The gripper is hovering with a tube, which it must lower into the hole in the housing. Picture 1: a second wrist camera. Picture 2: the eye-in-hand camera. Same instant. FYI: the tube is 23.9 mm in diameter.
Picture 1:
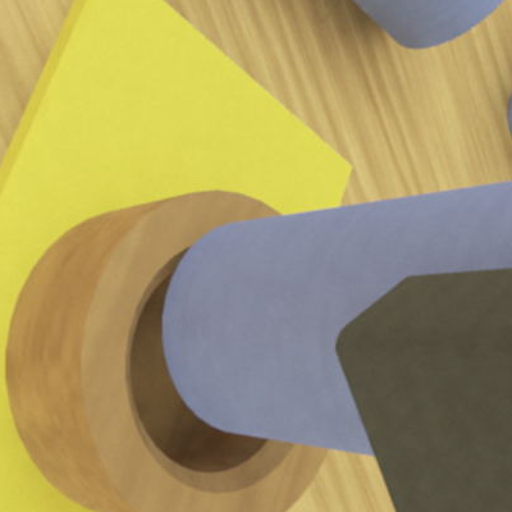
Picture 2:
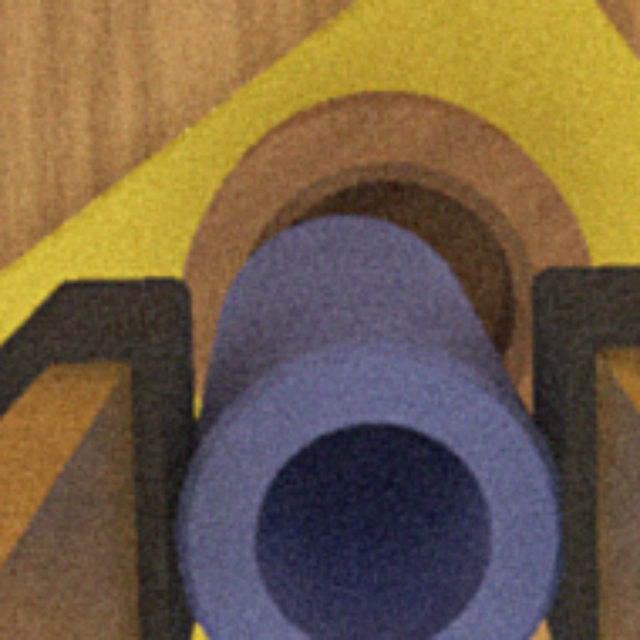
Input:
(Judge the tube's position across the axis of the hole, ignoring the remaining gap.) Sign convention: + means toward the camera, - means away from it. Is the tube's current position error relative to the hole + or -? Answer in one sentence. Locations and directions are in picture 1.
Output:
The error is -.
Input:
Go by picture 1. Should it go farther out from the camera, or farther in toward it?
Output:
Farther in toward the camera, 2.4 mm.
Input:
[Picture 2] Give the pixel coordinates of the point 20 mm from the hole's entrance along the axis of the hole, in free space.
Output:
[394, 367]
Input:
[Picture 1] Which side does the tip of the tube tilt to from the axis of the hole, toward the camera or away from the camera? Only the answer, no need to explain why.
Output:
away
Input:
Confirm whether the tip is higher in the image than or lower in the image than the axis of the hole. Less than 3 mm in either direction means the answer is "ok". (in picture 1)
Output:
higher
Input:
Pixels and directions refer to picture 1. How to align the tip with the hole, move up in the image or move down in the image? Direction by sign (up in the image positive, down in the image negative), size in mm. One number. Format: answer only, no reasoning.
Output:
-4.3
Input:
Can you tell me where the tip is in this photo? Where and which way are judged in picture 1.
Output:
[248, 327]
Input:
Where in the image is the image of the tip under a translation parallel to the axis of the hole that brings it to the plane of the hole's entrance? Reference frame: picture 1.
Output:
[244, 327]
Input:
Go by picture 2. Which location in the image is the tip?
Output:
[344, 342]
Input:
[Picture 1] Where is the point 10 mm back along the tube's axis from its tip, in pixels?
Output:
[314, 328]
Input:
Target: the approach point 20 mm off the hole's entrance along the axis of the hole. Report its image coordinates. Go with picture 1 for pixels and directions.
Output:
[377, 370]
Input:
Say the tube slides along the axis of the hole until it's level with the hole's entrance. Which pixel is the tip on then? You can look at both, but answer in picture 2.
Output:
[344, 340]
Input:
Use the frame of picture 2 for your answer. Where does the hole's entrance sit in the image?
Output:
[388, 312]
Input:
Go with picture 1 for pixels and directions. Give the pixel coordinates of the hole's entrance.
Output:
[228, 365]
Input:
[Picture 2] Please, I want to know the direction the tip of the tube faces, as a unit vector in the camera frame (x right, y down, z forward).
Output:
[-0.06, -0.08, 0.99]
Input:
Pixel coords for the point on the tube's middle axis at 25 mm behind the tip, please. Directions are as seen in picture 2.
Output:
[356, 419]
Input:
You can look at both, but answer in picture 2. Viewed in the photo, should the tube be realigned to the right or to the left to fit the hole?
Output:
Right
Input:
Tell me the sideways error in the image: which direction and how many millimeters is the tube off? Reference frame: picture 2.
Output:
Left, 4.1 mm
